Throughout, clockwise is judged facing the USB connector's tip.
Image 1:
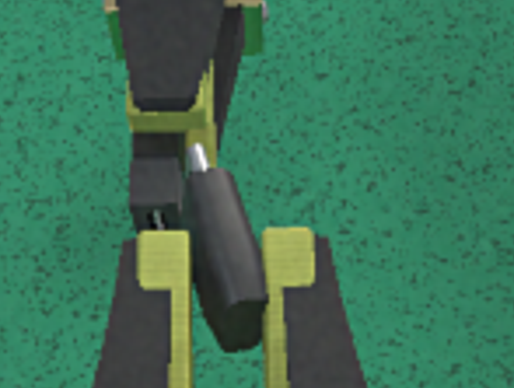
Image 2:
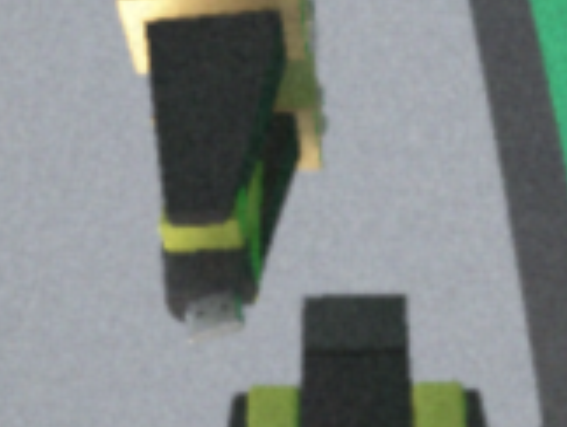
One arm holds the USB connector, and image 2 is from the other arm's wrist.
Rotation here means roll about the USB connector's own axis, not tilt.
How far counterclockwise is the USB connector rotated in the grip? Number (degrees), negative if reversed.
7

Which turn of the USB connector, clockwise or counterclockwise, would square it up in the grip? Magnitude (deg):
Clockwise, 7°
